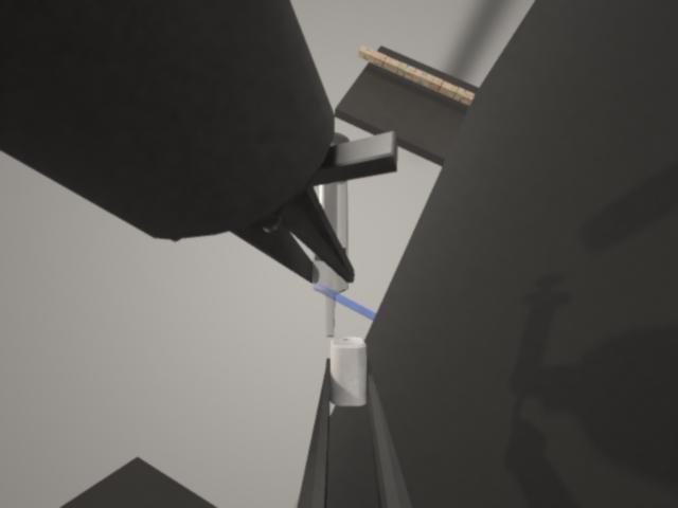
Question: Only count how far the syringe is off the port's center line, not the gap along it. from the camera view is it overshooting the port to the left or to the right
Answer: to the left
